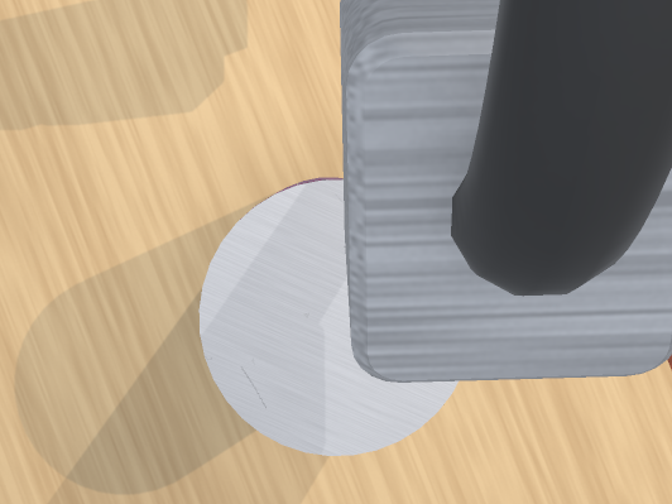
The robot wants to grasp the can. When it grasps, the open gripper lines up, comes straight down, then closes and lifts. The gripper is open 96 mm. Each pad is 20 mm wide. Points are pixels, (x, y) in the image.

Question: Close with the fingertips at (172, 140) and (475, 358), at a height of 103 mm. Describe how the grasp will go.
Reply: It's held firmly, and lifts cleanly.
